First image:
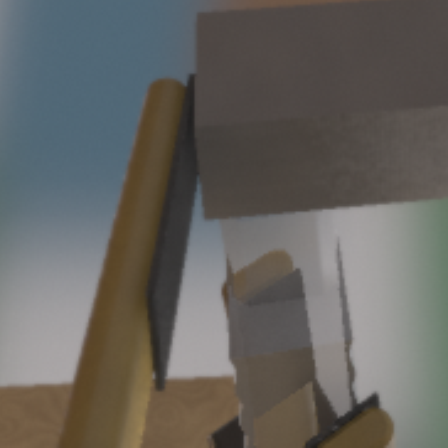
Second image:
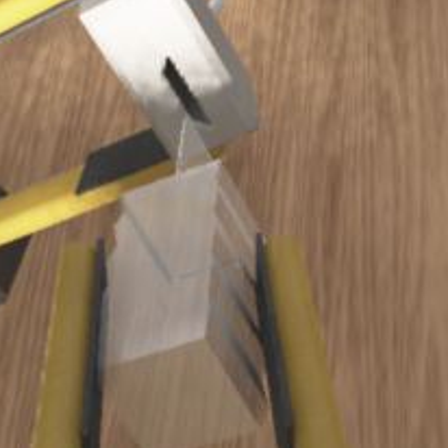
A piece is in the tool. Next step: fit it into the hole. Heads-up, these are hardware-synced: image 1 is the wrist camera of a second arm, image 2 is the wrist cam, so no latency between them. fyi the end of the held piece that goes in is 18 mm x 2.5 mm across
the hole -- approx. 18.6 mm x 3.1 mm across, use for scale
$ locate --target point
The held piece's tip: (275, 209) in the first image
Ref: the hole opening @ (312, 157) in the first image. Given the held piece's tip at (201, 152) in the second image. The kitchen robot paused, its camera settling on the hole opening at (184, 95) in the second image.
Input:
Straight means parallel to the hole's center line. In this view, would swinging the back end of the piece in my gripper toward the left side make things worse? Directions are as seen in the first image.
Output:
No

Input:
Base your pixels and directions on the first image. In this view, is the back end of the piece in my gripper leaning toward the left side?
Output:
No

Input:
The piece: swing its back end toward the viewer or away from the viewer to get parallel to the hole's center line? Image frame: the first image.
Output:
away

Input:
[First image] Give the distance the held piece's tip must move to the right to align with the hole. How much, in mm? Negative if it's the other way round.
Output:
6.0

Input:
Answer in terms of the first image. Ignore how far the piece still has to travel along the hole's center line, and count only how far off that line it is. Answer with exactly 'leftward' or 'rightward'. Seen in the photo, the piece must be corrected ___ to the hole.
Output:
rightward
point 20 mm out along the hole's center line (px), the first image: (314, 238)
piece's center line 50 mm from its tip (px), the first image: (301, 411)
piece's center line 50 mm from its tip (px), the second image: (180, 360)
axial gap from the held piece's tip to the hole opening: 12.1 mm
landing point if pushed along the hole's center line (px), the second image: (198, 116)
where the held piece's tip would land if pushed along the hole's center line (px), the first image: (273, 159)

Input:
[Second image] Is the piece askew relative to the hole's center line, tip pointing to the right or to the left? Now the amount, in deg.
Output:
right, 6.5 deg

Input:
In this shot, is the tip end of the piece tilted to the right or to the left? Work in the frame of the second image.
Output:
It's tilted to the right.

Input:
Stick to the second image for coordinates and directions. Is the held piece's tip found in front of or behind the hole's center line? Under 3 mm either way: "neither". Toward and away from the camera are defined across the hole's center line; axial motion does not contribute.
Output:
behind
